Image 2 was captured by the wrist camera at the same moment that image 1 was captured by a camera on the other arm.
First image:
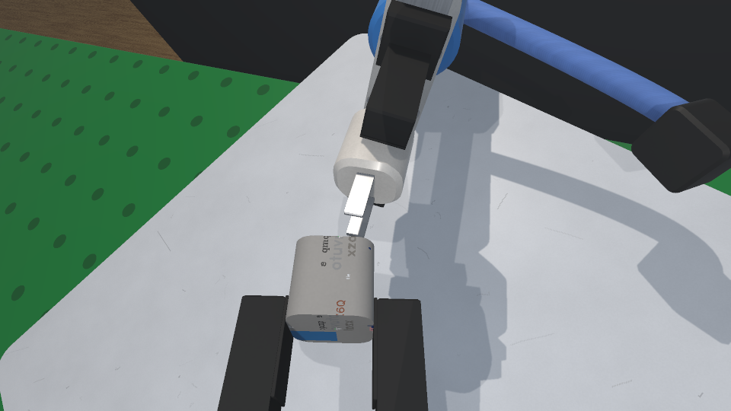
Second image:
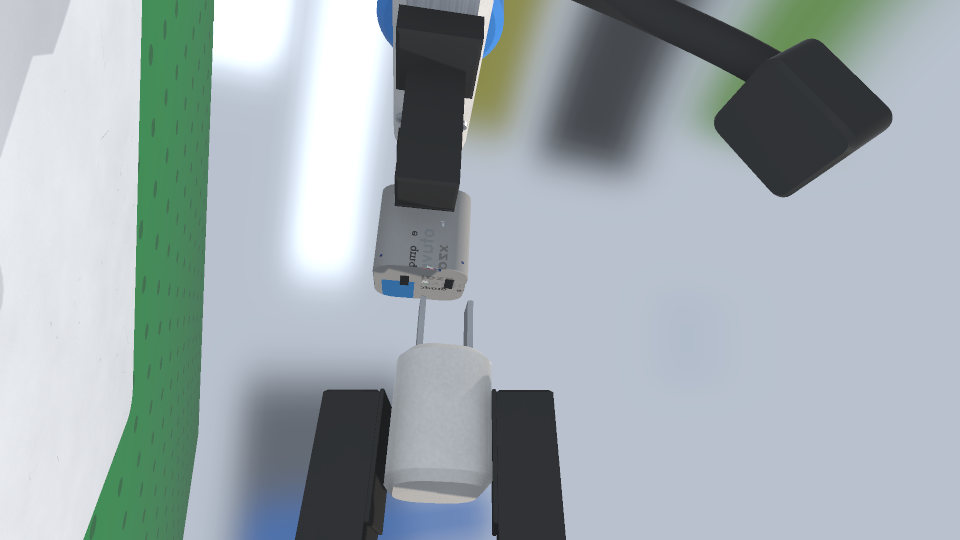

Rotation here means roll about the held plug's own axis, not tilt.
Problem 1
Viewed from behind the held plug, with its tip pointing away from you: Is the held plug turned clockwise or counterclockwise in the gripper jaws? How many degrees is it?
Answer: 11 degrees clockwise
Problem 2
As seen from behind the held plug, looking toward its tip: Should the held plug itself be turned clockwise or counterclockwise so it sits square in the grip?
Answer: Counterclockwise
